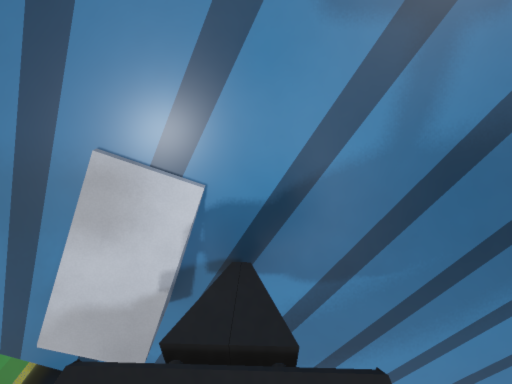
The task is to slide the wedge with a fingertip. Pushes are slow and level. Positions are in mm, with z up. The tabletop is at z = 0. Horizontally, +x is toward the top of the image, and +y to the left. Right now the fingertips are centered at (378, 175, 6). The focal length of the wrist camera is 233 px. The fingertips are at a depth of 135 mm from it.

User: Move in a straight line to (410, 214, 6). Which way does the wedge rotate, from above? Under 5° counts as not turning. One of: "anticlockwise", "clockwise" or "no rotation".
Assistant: anticlockwise

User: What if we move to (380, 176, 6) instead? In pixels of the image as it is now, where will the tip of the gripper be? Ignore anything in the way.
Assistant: (240, 267)
